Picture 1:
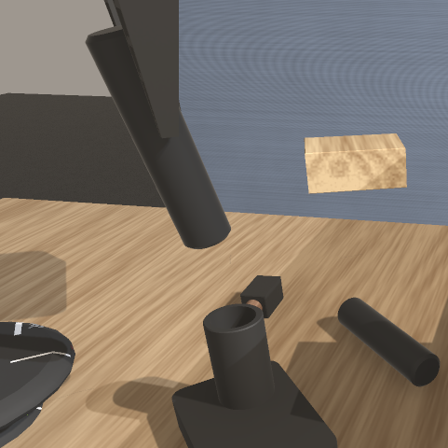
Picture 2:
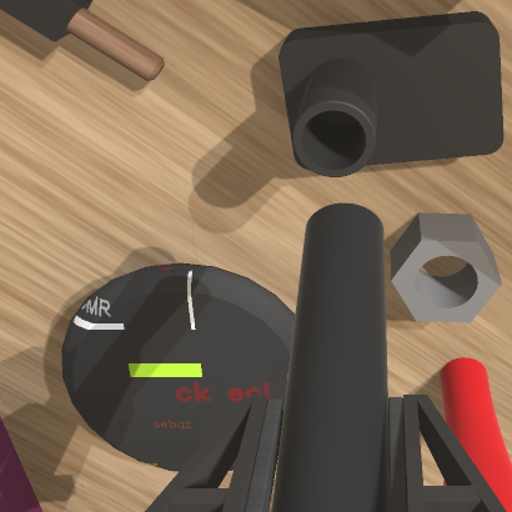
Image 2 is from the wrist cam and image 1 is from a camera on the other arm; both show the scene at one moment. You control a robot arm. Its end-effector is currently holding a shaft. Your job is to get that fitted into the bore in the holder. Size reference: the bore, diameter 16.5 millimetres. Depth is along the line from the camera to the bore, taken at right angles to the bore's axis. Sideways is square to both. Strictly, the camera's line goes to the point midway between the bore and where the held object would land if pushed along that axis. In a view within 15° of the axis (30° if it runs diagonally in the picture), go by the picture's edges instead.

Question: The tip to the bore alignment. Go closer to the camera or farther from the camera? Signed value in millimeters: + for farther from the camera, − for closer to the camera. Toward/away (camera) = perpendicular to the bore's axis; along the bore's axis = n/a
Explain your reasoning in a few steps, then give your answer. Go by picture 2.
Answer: Picture 2: tip at [344, 227], bore at [333, 140]
Picture 1: tip at [209, 239], bore at [233, 317]
Let g be the gap along the axis, d the offset away from picture 2's camera, and s the offset to the right in picture 2
s ≈ 5.0 mm
In picture 2 it looks 17.1 mm out along the axis: 0.43 g + 0.9 d - 0.03 s = 17.1
In picture 1 it looks 27.3 mm out along the axis: 0.88 g + 0.01 d - 0.47 s = 27.3
Solving: g = 33.7 mm, d = 3.1 mm
=> -3.1
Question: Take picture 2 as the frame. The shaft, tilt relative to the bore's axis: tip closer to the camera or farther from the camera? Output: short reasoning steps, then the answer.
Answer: If it were straight, the shaft would be seen about 33° from end-on
It's seen about 45° from end-on
Its tail end leans 45 - 33 = 12° farther from the camera, so its tip points closer to the camera
=> closer
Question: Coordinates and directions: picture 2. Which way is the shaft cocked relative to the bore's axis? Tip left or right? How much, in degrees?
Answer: 2 deg left
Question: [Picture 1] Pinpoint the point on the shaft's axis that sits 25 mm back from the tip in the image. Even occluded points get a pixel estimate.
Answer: [177, 170]
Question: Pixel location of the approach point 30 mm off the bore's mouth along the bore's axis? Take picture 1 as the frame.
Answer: [219, 242]
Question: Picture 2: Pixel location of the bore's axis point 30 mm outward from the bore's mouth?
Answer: [323, 202]
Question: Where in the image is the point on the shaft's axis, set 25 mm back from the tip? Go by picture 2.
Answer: [339, 334]
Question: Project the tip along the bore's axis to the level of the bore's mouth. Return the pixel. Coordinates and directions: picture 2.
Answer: [352, 153]
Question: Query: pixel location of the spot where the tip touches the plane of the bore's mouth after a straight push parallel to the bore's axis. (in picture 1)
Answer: [225, 325]
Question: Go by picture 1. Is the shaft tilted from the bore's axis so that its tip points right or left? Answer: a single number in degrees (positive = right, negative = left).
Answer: 12
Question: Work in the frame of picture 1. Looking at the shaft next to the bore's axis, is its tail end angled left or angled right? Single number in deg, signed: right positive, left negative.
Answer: -12
